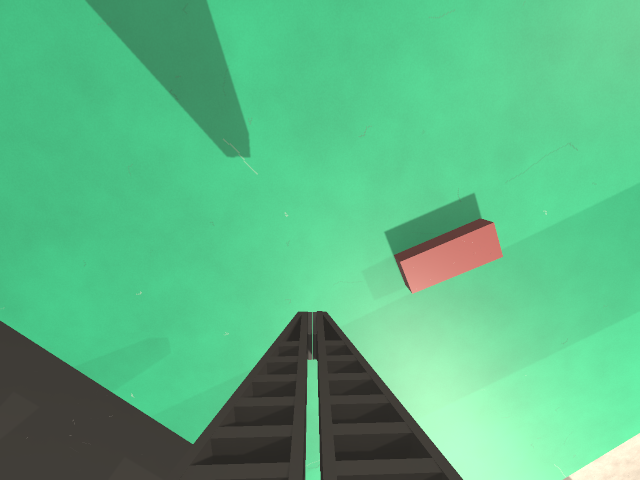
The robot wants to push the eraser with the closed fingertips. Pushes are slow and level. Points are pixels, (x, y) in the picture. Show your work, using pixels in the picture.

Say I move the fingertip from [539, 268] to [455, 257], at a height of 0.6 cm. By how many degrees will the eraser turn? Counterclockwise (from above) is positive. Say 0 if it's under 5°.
Center of mass: [446, 255]
The line of the push goes through the center of mass.
The fingertip meets that side 57° from head-on, so it slides along it, and the force ends up right of the center of mass.
That turns it counterclockwise.
Answer: 26
